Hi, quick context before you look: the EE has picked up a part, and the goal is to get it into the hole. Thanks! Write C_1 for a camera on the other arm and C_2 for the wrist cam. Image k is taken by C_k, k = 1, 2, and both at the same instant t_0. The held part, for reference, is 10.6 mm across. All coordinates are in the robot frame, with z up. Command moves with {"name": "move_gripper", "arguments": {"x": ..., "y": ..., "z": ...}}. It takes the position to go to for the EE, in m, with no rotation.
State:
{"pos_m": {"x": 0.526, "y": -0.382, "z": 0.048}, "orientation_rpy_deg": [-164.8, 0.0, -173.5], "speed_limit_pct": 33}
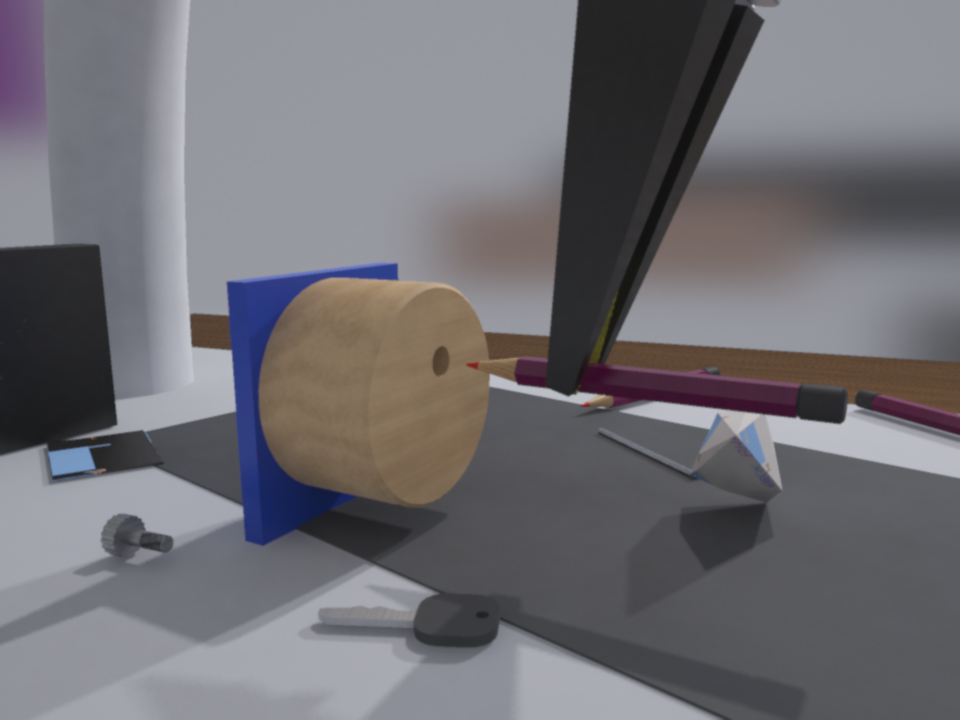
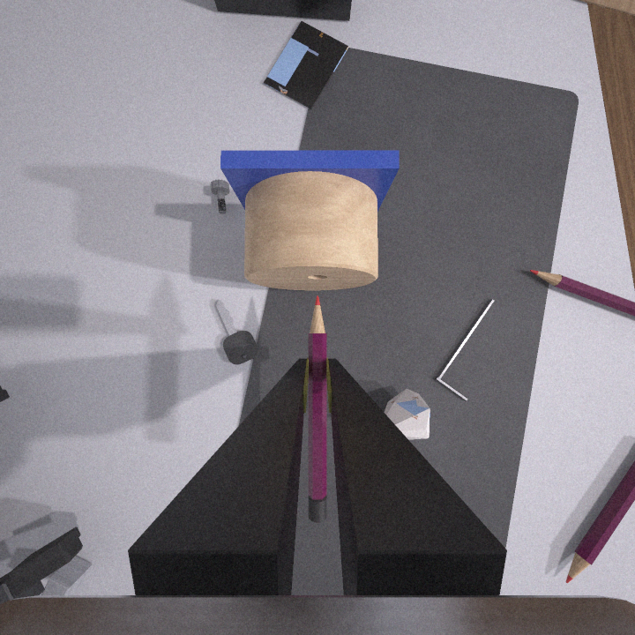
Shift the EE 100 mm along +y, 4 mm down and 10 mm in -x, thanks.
{"name": "move_gripper", "arguments": {"x": 0.516, "y": -0.282, "z": 0.044}}
